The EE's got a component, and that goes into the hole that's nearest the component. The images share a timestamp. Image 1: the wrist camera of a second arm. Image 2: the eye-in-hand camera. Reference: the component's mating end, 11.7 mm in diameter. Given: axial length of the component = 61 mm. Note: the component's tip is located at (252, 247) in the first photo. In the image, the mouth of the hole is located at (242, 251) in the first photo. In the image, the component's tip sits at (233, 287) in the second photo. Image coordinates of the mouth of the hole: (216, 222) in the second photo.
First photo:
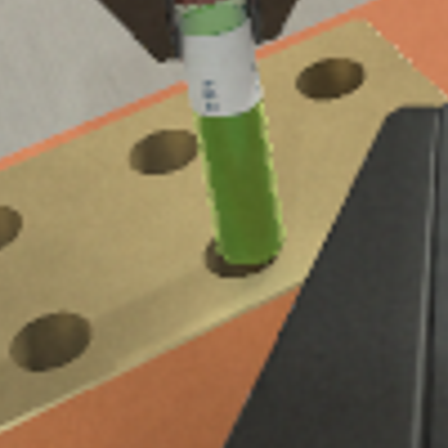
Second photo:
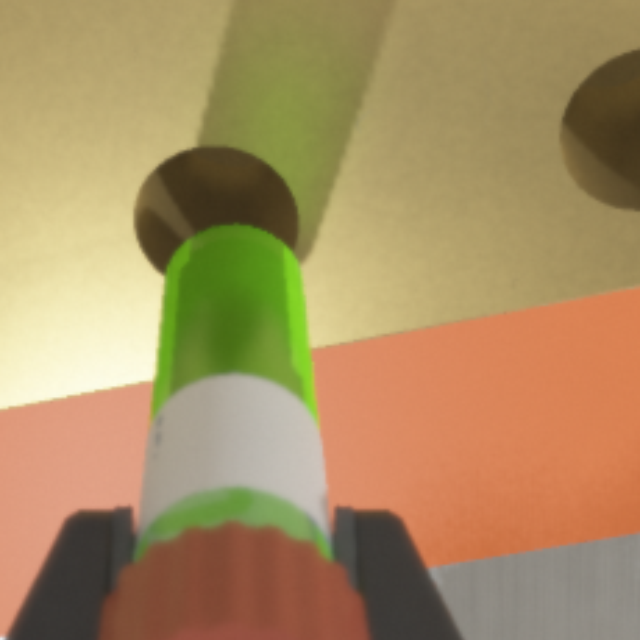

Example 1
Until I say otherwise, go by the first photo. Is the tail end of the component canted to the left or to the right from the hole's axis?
right

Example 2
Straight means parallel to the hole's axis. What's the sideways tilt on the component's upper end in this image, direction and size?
Right, 4°

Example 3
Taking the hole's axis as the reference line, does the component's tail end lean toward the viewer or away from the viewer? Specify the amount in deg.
away, 7°

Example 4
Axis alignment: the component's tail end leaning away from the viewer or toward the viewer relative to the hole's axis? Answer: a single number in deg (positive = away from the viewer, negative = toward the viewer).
+7

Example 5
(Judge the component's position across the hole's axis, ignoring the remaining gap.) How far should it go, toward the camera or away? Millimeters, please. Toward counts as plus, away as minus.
-4.1 mm

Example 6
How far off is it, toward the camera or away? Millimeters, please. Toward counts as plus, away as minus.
+4.1 mm
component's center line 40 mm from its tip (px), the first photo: (216, 44)
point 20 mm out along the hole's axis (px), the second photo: (195, 344)
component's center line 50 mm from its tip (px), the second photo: (233, 626)
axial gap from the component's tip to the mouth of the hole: 3.6 mm
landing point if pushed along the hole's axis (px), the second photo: (236, 267)
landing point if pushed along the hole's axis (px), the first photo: (256, 262)
